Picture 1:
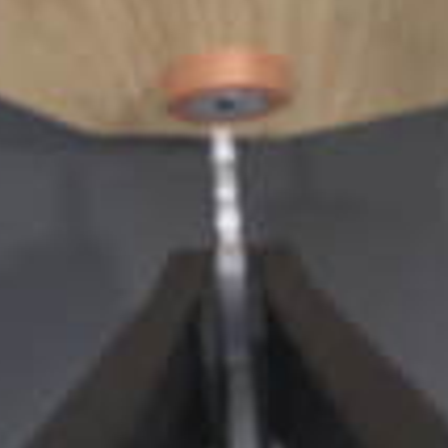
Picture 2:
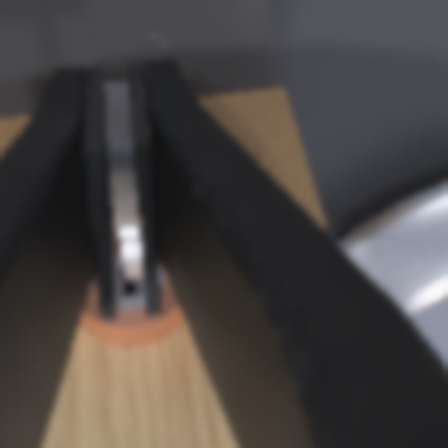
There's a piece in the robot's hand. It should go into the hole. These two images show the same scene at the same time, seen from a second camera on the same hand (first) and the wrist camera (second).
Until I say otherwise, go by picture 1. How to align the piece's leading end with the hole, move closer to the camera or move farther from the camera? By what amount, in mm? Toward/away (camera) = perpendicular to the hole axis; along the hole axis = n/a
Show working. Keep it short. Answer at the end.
Picture 1: tip at (222, 130), hole at (226, 105)
Picture 2: tip at (133, 272), hole at (129, 280)
Let g be the gap along the axis, d the offset away from picture 1's camera, and s the offset to the right in picture 1
s ≈ -0.9 mm
In picture 1 it looks 3.9 mm out along the axis: 0.95 g + 0.31 d = 3.9
In picture 2 it looks 1.3 mm out along the axis: 0.62 g + 0.78 d + 0.03 s = 1.3
Solving: g = 4.8 mm, d = -2.1 mm
Answer: 2.1 mm farther
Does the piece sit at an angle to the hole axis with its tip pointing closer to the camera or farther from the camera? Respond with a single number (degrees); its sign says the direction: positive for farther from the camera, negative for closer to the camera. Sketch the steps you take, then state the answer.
If it were straight, the piece would be seen about 73° from end-on
It's seen about 72° from end-on
Its back end leans 73 - 72 = 1° closer to the camera, so its tip points farther from the camera
Answer: 1
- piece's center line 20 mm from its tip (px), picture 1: (231, 253)
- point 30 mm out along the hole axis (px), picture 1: (240, 288)
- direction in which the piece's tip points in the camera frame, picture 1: [-0.08, -0.96, 0.26]
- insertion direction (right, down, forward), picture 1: [-0.08, -0.97, 0.25]
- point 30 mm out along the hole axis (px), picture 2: (117, 160)
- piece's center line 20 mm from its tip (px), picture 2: (126, 194)
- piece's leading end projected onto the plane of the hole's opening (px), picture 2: (135, 289)
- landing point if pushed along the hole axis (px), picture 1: (219, 101)
